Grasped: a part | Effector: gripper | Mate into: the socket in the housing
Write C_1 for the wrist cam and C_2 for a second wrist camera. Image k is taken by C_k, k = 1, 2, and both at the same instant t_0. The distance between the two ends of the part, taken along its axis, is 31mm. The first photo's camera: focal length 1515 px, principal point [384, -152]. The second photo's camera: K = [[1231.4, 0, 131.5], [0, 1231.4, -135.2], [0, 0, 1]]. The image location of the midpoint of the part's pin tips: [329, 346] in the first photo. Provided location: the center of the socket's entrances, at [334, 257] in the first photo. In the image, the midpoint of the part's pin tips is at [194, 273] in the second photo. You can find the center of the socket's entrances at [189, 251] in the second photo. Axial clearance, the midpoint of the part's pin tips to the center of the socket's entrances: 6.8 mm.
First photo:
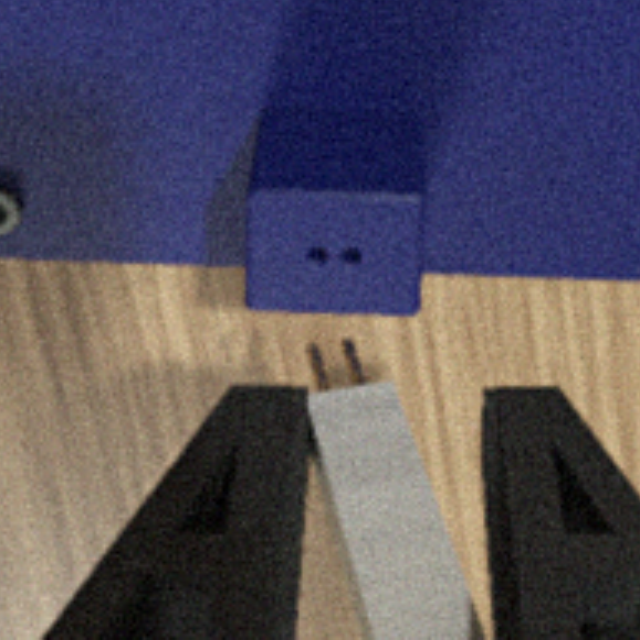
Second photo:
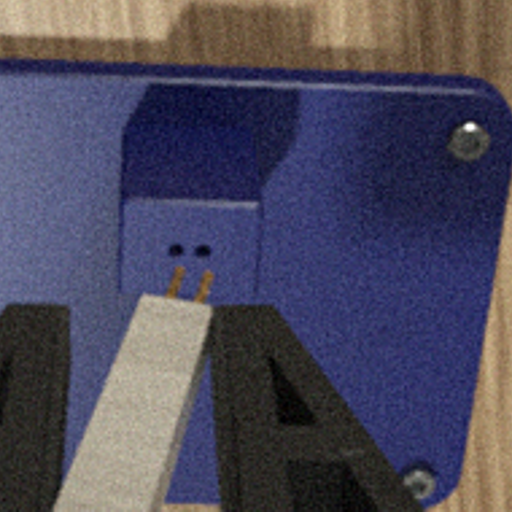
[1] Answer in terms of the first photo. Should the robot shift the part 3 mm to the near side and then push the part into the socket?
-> No. Swing the part's tail end 15° left, pivoting on its tip. Turn it 2° clockwise, as seen from its tail end. Then make that move, and slide it straight in.

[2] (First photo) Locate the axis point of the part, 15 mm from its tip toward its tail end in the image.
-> [379, 504]

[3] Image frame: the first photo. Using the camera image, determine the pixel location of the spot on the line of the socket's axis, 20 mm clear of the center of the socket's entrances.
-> [321, 443]

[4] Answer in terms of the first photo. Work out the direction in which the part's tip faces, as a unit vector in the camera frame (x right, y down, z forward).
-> [-0.24, -0.37, 0.90]

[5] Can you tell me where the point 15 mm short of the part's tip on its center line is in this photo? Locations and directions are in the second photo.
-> [152, 388]

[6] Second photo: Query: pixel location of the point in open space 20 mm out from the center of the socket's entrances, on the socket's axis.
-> [198, 412]

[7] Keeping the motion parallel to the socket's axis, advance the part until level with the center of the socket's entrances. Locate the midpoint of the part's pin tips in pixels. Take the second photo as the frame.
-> [191, 225]

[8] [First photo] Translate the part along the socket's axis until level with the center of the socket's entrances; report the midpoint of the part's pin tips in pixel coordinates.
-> [333, 289]
